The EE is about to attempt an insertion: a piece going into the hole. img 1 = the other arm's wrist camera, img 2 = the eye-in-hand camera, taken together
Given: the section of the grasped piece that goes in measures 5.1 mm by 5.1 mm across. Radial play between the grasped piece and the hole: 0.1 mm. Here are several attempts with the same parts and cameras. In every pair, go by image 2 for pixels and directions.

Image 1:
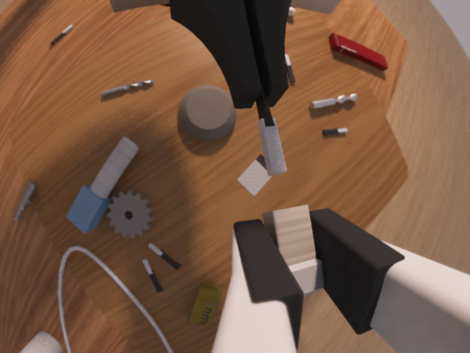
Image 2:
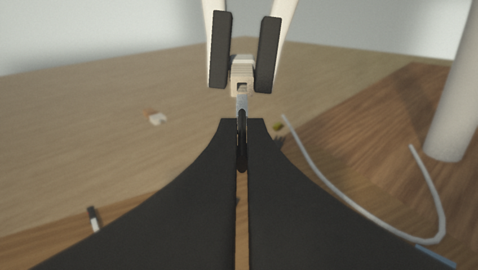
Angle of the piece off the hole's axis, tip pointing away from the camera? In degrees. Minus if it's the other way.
0
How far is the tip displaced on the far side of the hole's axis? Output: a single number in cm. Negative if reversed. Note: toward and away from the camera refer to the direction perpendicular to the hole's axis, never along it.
0.00
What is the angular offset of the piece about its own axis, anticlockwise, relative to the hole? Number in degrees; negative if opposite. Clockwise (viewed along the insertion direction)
0
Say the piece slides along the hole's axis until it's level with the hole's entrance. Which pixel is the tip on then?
[241, 87]

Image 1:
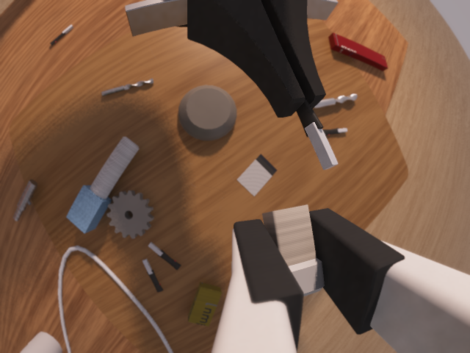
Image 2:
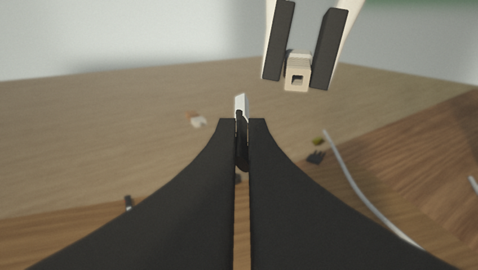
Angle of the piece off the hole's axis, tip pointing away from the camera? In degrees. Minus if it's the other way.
-2
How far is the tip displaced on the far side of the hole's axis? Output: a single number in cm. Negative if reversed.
0.86
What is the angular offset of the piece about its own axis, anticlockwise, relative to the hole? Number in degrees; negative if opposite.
26
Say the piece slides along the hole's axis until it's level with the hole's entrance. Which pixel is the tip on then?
[246, 87]

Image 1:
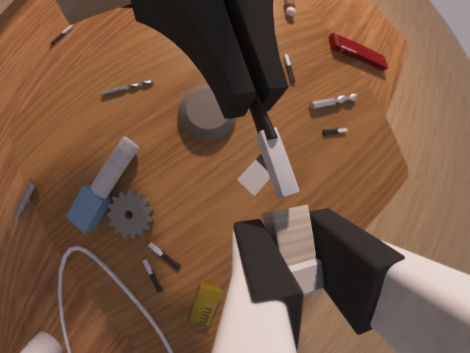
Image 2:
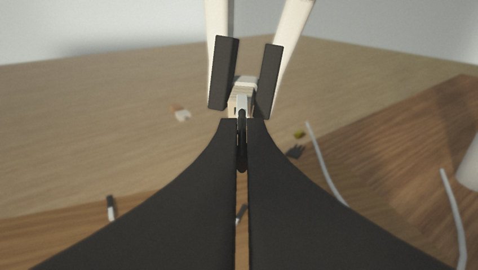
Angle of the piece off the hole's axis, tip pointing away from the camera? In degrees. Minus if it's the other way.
3
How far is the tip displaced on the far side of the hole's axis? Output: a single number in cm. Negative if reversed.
-1.01
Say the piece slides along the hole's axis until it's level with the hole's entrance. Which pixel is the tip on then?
[243, 95]

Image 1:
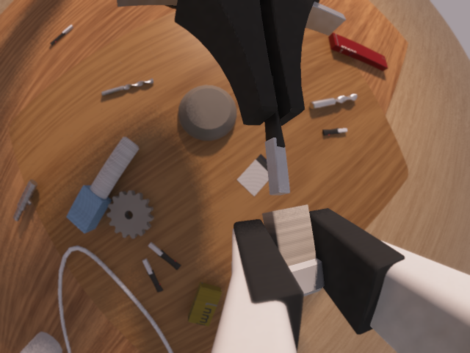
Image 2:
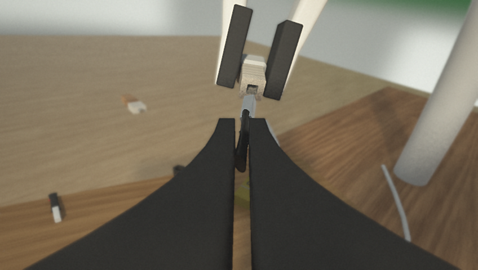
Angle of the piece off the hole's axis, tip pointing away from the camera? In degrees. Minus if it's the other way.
1
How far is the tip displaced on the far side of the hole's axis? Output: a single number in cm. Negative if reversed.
0.24
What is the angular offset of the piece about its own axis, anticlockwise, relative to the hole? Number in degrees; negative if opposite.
23
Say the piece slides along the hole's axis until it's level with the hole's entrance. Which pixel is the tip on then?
[249, 94]

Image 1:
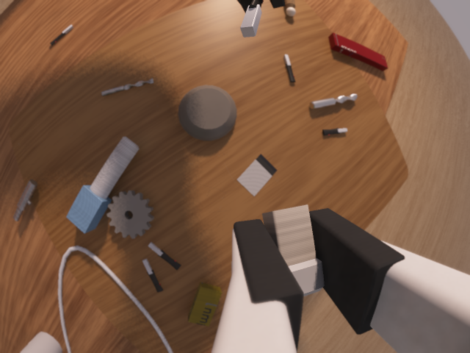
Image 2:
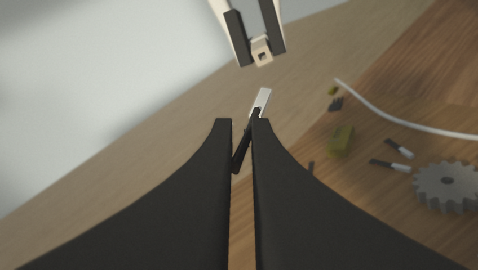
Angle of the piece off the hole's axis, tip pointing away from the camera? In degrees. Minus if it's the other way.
-6
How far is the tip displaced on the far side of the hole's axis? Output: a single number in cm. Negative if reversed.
-0.93
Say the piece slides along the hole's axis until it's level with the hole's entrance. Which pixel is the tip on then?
[259, 43]

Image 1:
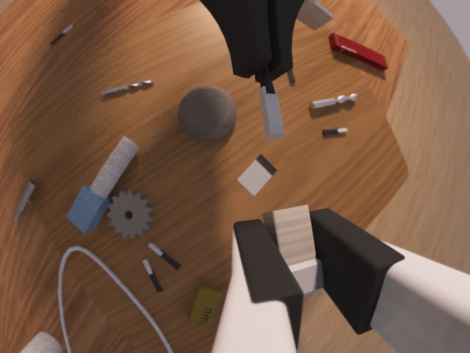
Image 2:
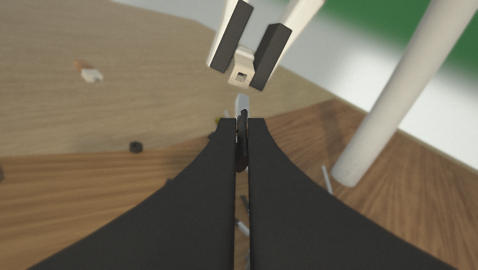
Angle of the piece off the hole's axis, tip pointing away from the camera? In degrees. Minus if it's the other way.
2
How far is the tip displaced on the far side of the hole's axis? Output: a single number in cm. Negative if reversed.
-0.15
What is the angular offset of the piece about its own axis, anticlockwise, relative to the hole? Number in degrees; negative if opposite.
2
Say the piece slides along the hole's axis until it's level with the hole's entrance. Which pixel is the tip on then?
[239, 75]
